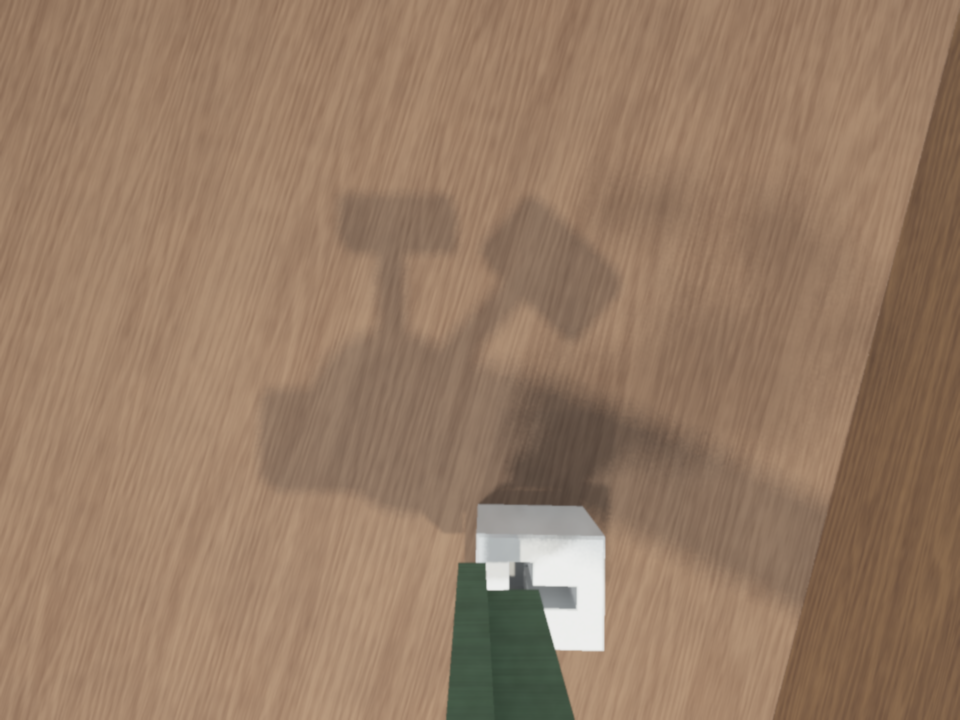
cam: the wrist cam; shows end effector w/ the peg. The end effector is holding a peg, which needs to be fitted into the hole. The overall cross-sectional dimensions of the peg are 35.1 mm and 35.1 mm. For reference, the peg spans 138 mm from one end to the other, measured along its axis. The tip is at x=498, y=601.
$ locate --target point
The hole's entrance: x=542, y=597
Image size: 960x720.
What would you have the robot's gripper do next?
Swing the peg's tail end 2 degrees closer to the camera, pivoting on its tip. Shift the peg 21.2 mm right and 21.1 mm farther from the camera. Then guide it straight in.
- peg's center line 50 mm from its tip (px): x=506, y=684
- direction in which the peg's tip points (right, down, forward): [-0.01, 0.00, 1.00]
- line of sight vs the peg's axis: 29 degrees
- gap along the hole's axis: 38.2 mm
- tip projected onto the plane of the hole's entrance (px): x=495, y=564
